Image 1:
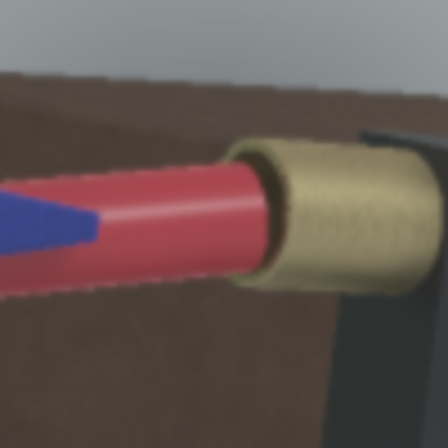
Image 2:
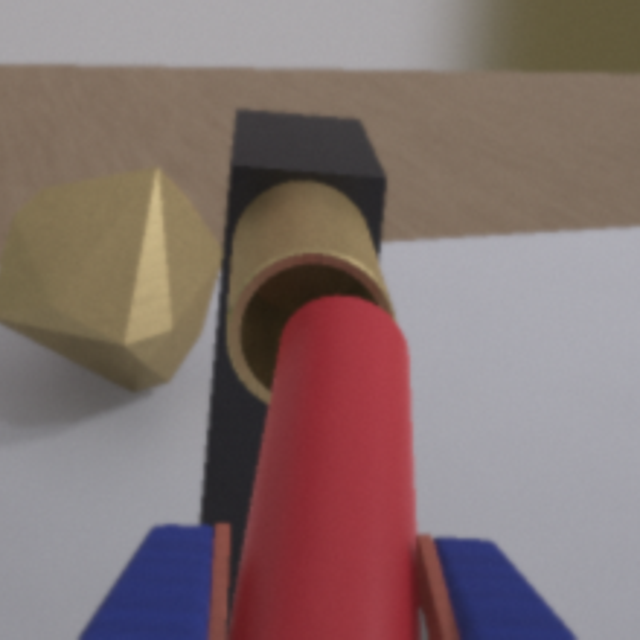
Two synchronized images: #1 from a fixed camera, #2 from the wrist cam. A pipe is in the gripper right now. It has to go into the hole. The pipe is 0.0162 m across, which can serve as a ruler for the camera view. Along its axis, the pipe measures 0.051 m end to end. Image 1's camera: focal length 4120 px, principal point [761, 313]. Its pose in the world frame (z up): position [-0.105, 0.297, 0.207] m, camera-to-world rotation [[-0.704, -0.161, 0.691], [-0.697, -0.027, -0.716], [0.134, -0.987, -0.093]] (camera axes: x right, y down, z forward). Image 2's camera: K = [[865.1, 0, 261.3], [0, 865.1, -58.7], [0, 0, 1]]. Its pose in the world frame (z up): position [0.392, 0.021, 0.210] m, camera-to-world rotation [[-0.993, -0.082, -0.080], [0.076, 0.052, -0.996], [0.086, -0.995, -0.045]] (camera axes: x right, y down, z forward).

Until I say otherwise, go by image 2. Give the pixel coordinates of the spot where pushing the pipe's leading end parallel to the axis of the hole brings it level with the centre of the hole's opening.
[341, 340]
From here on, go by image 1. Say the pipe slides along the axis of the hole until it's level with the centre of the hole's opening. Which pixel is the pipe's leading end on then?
[262, 218]
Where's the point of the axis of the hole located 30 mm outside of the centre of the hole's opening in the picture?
[74, 200]
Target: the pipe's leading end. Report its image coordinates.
[242, 217]
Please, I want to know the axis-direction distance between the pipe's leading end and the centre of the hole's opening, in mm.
3.5 mm
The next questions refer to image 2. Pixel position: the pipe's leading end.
[344, 354]
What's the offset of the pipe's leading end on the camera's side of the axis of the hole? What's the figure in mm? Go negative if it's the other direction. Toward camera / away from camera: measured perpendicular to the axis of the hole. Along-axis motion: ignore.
-1.3
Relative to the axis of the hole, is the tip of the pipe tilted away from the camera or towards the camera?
Towards
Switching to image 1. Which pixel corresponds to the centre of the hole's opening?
[248, 212]
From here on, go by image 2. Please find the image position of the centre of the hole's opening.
[312, 334]
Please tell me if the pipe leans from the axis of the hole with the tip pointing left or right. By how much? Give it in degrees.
Right, 9.3°
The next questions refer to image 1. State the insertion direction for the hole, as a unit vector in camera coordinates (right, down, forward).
[0.75, 0.04, 0.66]
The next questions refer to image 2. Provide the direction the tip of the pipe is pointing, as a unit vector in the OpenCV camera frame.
[0.14, -0.19, 0.97]
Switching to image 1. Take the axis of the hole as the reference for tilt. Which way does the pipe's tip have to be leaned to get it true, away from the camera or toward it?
Away
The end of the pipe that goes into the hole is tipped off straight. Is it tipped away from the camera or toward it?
toward
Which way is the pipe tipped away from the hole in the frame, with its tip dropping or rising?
rising
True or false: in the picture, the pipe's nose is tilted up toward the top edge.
True
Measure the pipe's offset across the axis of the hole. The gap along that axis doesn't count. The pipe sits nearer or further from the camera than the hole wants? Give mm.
Nearer, 3.8 mm.
